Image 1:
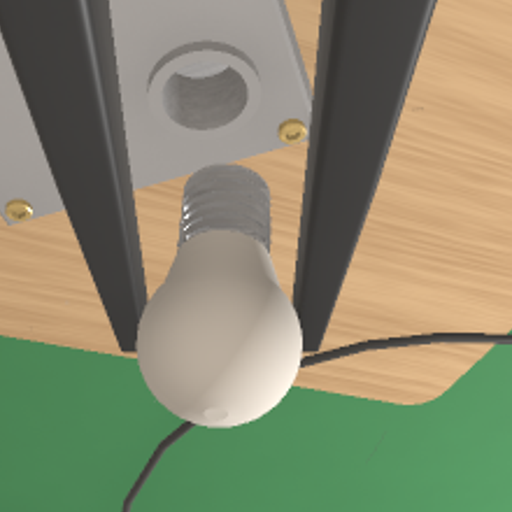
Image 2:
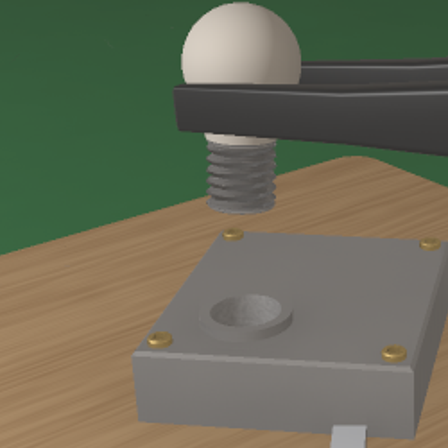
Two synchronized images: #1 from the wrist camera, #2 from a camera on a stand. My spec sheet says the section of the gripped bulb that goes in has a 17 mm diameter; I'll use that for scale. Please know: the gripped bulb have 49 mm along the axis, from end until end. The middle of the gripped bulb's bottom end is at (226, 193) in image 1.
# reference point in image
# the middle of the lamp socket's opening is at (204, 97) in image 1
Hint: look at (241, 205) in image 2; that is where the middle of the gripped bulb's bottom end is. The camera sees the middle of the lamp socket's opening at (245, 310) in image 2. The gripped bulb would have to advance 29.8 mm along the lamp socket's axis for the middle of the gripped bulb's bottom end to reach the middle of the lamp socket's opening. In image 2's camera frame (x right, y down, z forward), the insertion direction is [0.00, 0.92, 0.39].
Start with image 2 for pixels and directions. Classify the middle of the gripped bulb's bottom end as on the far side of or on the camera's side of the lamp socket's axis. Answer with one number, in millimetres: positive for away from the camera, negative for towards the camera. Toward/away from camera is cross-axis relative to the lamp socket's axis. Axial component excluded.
-2.9
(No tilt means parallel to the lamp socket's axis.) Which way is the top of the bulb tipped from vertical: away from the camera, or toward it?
away
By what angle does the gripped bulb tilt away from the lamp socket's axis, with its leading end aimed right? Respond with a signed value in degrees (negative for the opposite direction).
-4
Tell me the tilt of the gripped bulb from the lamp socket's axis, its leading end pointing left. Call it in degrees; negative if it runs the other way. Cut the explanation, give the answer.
4
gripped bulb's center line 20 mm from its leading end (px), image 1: (222, 275)
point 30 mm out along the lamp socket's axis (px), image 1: (216, 202)
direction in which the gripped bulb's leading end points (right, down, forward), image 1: [0.03, -0.81, 0.58]
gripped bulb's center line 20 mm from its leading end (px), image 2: (241, 124)
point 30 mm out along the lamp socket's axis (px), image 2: (238, 200)
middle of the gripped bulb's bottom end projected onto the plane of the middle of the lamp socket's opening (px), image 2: (248, 315)
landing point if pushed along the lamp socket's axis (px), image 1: (214, 88)
